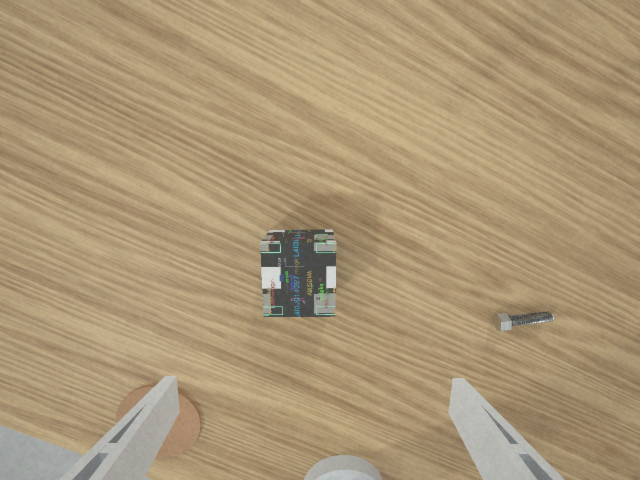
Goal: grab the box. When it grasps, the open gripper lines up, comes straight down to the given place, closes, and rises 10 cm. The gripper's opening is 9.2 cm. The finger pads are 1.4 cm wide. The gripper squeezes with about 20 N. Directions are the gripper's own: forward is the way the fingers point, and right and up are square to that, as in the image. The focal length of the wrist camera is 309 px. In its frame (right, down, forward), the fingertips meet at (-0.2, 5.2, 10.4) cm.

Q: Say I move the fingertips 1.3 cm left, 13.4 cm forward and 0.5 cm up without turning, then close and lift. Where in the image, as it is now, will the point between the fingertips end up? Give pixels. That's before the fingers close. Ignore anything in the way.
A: (298, 263)

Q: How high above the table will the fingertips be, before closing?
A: 5.1 cm

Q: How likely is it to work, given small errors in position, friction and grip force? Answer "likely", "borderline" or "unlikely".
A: borderline
